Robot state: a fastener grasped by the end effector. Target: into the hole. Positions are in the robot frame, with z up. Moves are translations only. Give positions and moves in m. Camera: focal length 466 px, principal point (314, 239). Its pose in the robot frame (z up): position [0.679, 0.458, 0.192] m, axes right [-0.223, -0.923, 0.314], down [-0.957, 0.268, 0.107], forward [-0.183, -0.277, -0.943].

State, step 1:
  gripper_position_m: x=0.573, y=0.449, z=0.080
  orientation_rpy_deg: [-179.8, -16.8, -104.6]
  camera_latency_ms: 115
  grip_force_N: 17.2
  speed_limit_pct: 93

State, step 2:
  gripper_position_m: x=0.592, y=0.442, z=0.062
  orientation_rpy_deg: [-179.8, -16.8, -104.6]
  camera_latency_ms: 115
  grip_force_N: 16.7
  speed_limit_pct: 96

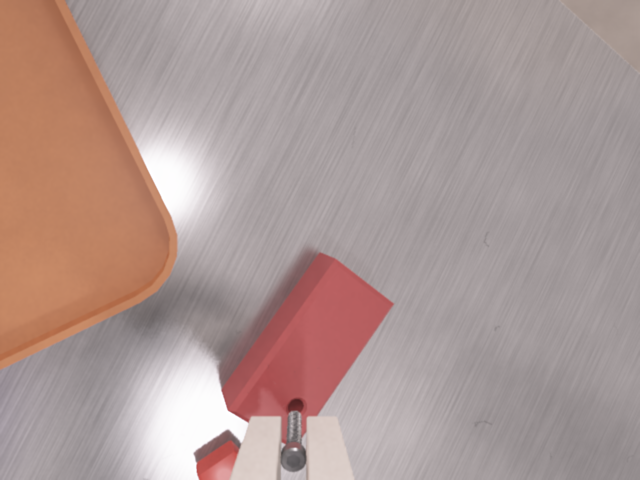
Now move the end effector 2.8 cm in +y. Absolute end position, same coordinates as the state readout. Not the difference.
x=0.592, y=0.470, z=0.062
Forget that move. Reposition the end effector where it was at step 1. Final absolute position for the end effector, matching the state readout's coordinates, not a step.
x=0.573, y=0.449, z=0.080
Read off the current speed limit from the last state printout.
96%
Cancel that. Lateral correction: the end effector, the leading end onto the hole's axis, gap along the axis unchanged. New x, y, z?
x=0.593, y=0.440, z=0.062
